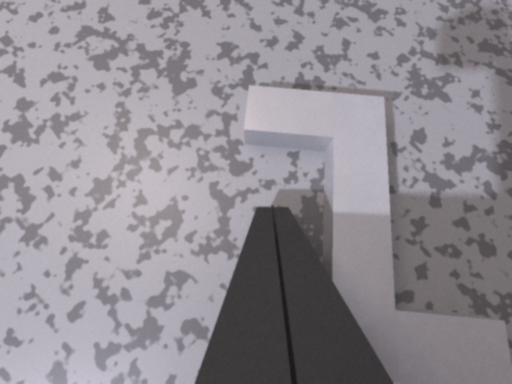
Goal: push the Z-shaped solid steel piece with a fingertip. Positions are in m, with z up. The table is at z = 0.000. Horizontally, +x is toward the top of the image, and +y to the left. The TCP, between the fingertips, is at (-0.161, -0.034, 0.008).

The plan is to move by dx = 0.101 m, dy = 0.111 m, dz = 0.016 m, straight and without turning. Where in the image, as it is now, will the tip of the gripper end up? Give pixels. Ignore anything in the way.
(77, 40)

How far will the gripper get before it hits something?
All the way
